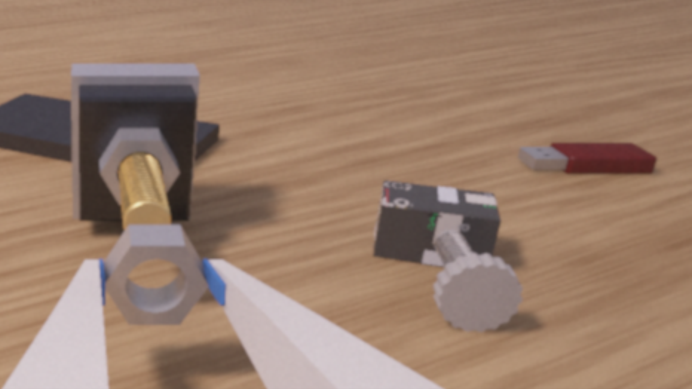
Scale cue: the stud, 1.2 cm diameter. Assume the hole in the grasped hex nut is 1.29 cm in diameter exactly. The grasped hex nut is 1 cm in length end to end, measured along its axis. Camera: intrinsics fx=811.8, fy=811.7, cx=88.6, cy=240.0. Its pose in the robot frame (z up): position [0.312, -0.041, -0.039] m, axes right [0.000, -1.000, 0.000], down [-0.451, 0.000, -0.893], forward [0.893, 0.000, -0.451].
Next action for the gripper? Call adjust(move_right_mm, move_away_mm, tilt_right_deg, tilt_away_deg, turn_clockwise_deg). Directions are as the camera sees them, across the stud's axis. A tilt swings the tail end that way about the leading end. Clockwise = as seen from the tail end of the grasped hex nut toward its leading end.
adjust(0.1, -0.3, 0, 0, 0)
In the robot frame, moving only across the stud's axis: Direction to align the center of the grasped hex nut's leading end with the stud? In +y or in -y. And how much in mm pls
0 mm
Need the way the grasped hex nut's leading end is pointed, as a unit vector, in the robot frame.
[1.00, 0.00, 0.00]
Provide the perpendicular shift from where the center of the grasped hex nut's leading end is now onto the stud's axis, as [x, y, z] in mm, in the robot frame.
[0.0, 0.0, 0.3]
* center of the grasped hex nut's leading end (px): (152, 263)
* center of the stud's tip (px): (147, 223)
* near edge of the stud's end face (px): (144, 202)
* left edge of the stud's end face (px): (123, 227)
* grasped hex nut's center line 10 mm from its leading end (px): (156, 285)
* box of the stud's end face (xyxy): [123, 202, 170, 244]
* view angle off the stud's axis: 25.9°
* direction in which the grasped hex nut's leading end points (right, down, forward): [0.00, -0.45, 0.89]
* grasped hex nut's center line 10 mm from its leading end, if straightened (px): (156, 285)
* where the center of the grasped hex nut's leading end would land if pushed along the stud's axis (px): (147, 224)
